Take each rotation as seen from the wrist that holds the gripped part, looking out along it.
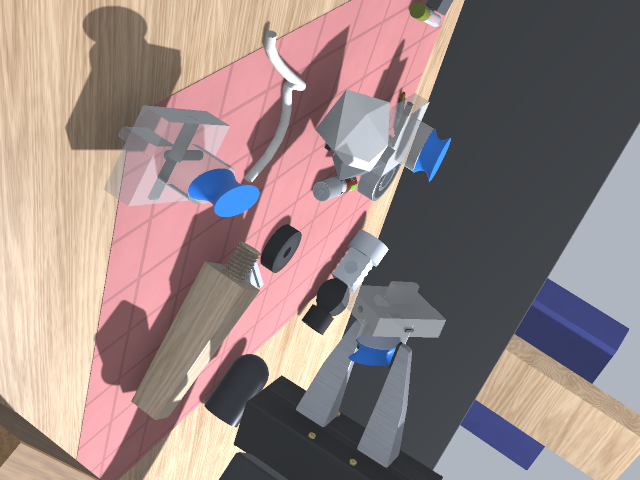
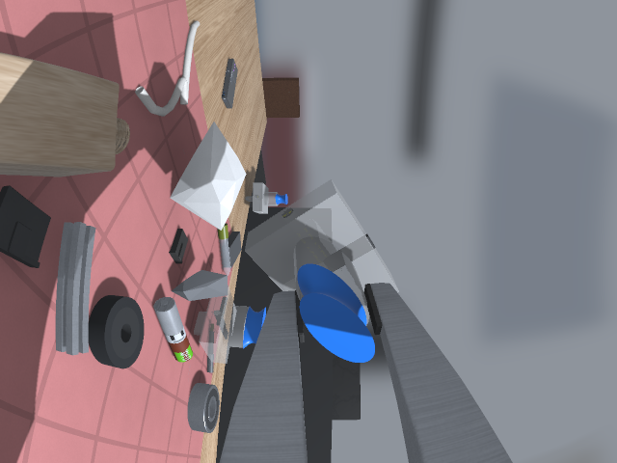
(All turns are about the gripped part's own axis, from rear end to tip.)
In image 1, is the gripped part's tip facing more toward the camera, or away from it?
toward
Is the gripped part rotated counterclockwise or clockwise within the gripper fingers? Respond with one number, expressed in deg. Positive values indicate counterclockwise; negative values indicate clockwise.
31
